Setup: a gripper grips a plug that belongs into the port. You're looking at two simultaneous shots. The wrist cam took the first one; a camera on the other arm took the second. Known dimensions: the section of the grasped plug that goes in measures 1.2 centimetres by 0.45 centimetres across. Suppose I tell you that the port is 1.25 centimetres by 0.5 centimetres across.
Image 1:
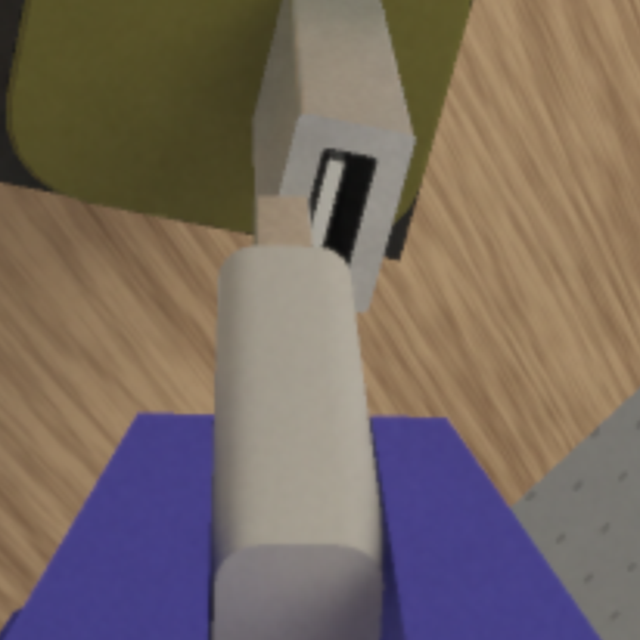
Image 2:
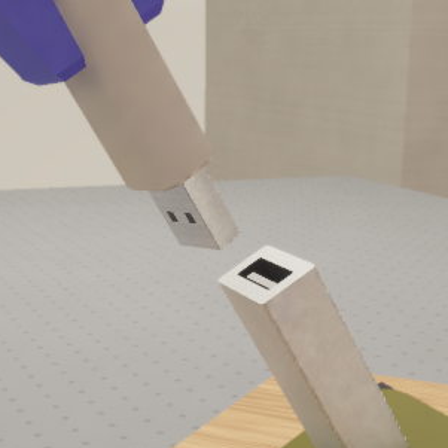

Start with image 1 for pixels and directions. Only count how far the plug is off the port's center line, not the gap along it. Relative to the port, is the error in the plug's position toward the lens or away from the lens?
Toward the lens

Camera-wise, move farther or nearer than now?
Farther

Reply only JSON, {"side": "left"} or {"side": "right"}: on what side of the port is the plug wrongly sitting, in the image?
{"side": "left"}

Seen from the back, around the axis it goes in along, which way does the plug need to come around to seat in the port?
Clockwise

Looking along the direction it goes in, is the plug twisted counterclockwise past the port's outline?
Yes.
